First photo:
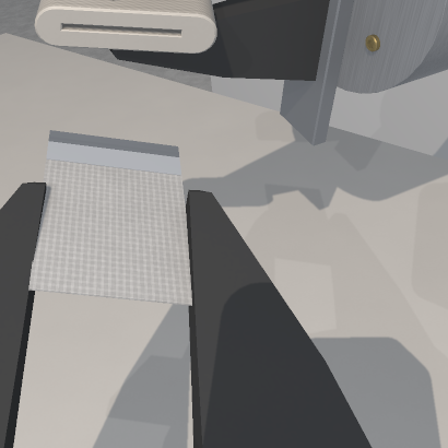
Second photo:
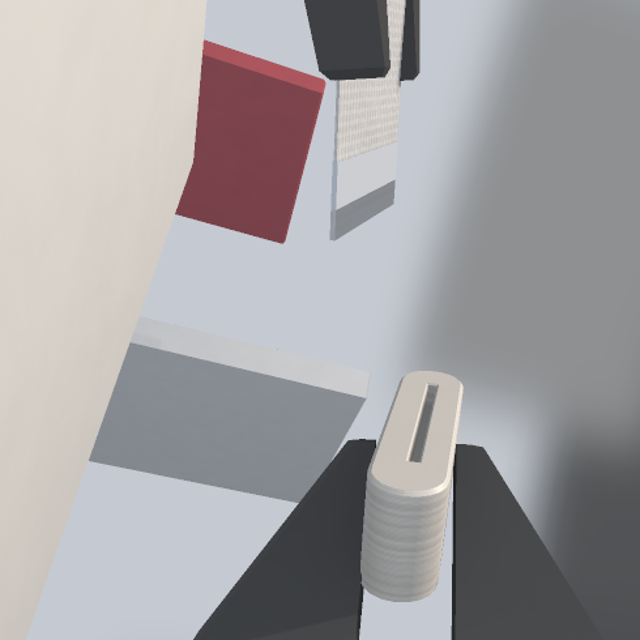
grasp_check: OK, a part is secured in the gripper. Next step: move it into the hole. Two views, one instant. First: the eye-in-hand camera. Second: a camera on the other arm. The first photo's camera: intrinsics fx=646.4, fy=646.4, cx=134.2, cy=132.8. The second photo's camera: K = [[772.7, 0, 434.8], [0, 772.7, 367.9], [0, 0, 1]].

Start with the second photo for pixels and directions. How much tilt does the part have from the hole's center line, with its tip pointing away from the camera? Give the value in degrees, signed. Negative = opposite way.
+2

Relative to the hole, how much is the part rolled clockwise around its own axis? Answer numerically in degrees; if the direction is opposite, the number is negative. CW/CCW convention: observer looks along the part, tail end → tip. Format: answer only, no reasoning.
+7

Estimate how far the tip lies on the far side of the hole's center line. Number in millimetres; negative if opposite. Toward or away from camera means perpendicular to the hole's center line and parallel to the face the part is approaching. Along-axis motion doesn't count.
+1.5

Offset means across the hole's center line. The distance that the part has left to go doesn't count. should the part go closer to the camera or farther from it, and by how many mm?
closer to the camera, 1.5 mm

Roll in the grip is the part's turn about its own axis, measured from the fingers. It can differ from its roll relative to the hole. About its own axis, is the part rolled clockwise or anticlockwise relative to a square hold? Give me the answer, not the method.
clockwise
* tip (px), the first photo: (114, 139)
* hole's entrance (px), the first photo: (121, 30)
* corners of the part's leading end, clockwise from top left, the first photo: (52, 130), (175, 146), (175, 148), (52, 132)
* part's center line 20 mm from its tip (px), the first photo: (114, 200)
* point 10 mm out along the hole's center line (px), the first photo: (120, 50)
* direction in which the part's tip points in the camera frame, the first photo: [-0.02, -0.61, 0.79]
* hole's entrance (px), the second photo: (424, 418)
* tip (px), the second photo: (365, 220)
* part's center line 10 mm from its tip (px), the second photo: (369, 150)
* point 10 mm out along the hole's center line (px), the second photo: (430, 359)
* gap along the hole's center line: 30.4 mm
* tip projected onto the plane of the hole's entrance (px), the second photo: (353, 408)
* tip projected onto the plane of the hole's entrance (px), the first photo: (119, 69)
